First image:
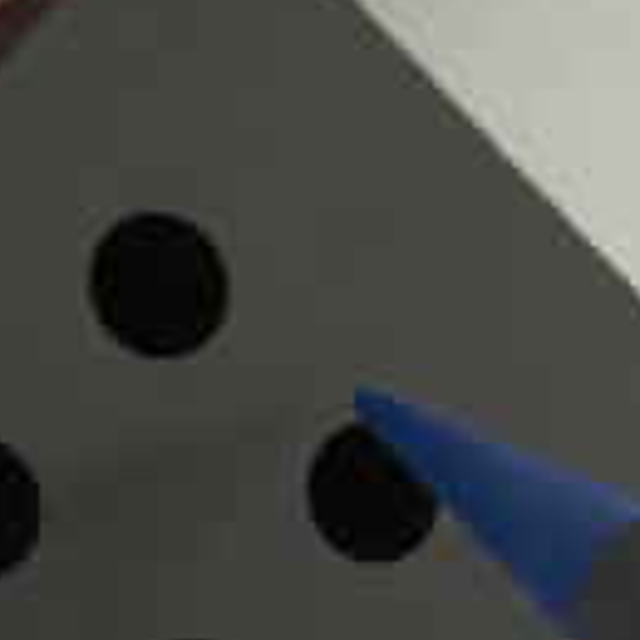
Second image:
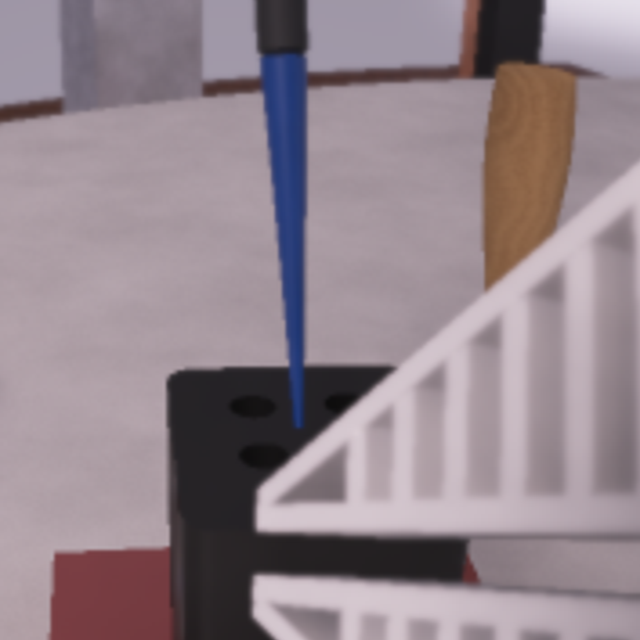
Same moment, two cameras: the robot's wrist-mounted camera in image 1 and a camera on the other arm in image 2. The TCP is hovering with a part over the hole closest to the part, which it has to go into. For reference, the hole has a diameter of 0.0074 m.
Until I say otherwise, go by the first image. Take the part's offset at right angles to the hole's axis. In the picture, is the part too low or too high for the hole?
It's too high in the picture.
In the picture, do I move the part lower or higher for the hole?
Move it lower in the picture.
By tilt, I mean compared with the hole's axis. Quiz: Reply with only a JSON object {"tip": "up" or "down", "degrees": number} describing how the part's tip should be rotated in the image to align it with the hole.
{"tip": "down", "degrees": 11}
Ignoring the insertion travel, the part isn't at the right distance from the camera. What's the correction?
Move it farther from the camera.
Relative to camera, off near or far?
Near
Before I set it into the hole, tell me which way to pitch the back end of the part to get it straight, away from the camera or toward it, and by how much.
Away from the camera by 13°
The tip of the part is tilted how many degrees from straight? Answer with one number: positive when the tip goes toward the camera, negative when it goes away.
-13°
